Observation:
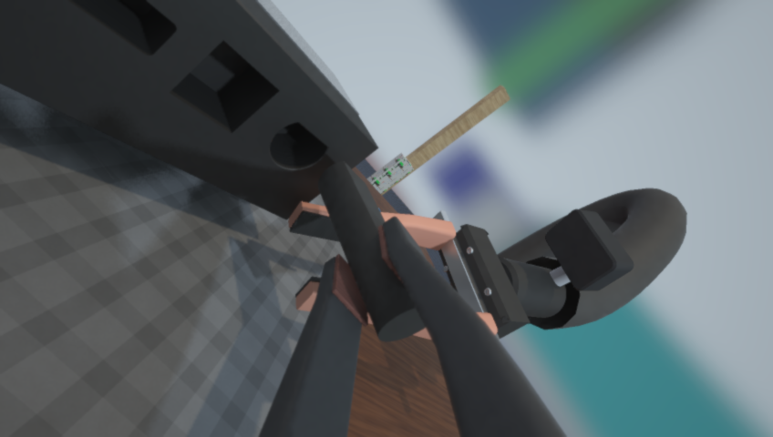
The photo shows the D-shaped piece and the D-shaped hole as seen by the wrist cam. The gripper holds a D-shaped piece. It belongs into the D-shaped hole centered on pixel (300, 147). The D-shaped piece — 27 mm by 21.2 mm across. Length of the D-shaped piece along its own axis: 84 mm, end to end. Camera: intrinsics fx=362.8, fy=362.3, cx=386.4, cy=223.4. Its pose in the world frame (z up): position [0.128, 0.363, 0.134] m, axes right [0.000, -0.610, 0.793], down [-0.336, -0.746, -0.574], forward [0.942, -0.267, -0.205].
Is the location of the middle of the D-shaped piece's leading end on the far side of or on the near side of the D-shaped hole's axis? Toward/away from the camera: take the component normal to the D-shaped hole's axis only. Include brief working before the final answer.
Tip at [343, 181], D-shaped hole at [300, 147]
Gap along the axis ≈ 11.7 mm
Pushed straight in, it lands at [335, 165]
Its miss has a component of 31.6 px to the far side
Scale that way ≈ 1.41 px/mm
Offset = 31.6 / 1.41 = 22.4 mm
Answer: Far side
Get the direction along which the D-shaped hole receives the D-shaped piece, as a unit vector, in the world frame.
[0.73, 0.68, 0.00]
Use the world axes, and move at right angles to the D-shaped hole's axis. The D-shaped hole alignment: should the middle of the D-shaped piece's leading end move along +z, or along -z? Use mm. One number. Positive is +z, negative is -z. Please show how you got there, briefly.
Move right ≈ -11.8 mm, along [0.23, -0.24, 0.94]
Move to the far side ≈ -22.4 mm, along [0.64, -0.69, -0.34]
z: -11.8 × 0.94 + -22.4 × -0.34 = -3.5 mm
Answer: -3.5
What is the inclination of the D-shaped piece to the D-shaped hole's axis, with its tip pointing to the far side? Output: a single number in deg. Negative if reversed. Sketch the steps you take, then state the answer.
Tip at [343, 181]
50 mm back along its center line: [378, 255]
If it were straight, that would be at [382, 257]
The difference has a component of 3.7 px to the near side
At about 0.99 px/mm, that's 3.7 / 0.99 = 3.7 mm
Its back end leans asin(3.7 / 50) = 4° that way, so its tip points to the far side
Answer: +4
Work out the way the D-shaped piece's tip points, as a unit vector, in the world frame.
[0.78, 0.62, 0.00]
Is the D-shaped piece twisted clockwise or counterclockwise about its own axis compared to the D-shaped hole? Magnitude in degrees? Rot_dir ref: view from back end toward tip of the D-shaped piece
Clockwise, 3°
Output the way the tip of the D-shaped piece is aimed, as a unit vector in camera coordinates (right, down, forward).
[-0.38, -0.73, 0.57]
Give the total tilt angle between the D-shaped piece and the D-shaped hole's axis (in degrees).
5°
